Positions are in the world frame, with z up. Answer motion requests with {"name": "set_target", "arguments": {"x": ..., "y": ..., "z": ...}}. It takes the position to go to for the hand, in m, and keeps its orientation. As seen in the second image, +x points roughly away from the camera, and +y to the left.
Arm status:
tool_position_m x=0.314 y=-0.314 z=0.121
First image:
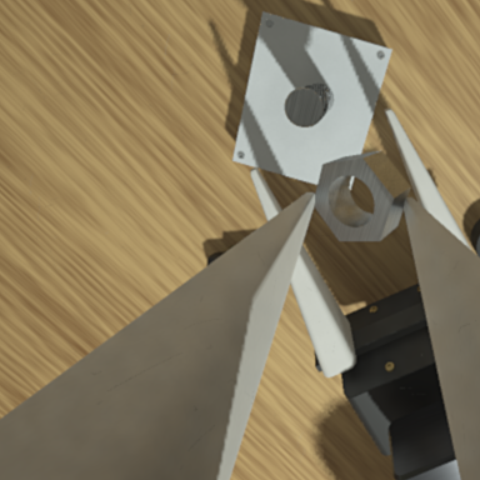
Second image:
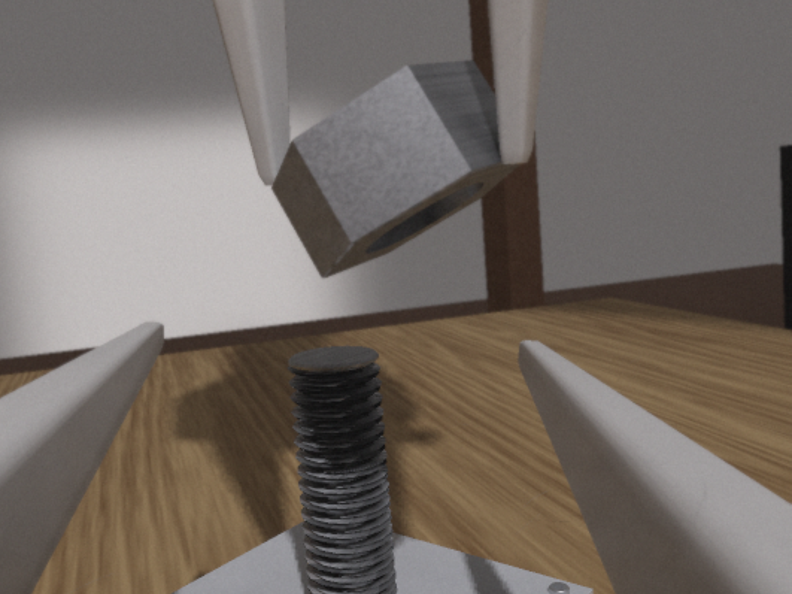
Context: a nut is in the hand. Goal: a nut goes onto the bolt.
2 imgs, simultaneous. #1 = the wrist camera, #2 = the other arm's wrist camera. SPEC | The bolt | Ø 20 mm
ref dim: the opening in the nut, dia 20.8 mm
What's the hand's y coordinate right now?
-0.314
